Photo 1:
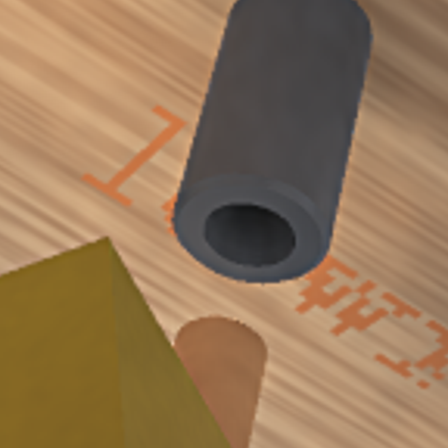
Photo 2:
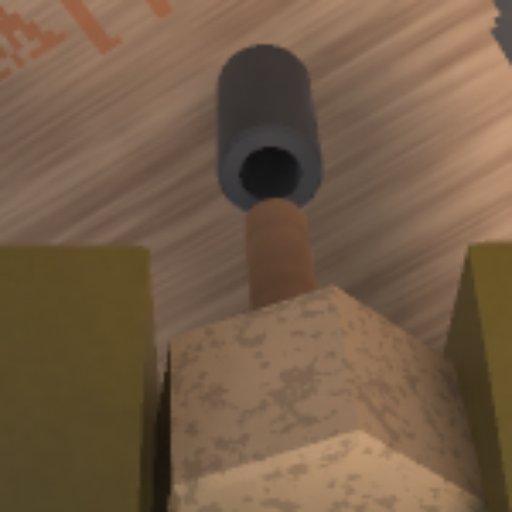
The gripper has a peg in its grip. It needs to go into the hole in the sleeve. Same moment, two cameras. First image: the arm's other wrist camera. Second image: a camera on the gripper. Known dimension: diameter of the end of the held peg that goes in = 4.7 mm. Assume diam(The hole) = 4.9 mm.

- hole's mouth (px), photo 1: (249, 235)
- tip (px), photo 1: (222, 341)
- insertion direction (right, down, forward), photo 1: [0.27, -0.77, 0.58]
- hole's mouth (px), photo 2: (270, 174)
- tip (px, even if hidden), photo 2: (274, 222)
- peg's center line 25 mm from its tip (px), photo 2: (304, 456)
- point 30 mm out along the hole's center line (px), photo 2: (288, 422)
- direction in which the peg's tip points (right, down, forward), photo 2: [-0.03, -0.48, 0.88]
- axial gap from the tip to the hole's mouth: 0.73 cm
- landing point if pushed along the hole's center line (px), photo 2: (270, 174)
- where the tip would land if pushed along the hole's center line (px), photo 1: (249, 235)
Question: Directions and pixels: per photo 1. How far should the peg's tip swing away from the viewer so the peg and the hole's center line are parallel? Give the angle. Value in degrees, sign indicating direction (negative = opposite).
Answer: -3
